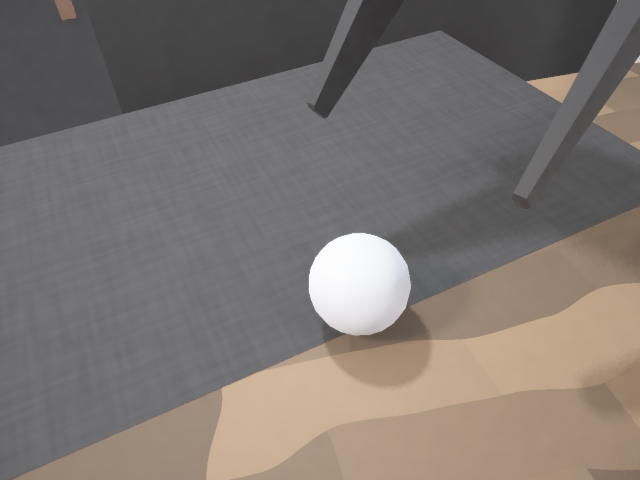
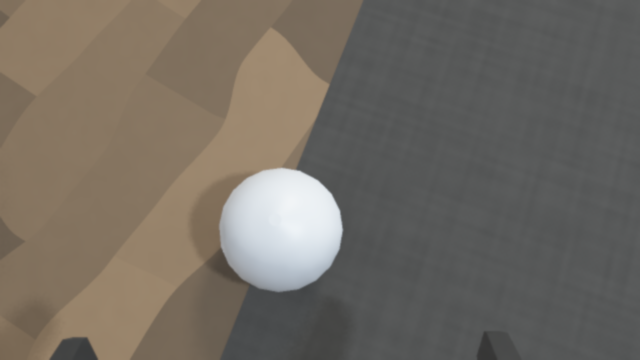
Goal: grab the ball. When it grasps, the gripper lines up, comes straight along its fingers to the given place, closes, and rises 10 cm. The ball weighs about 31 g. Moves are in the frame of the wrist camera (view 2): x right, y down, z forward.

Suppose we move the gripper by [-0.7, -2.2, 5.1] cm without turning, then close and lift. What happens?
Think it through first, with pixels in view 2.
Open fingertips: [139, 242] and [414, 238]
Their height above the table: 2.7 cm
Way in: clear.
The fingers overlap it by 1.7 cm from their tips.
Width at the pads: 4.3 cm
Once gripped, the pads press on it about 15° from head-on.
Weight: about 31 g
Center of mass: [281, 229]
The pads can hold that.
Answer: It's held firmly, and lifts cleanly.
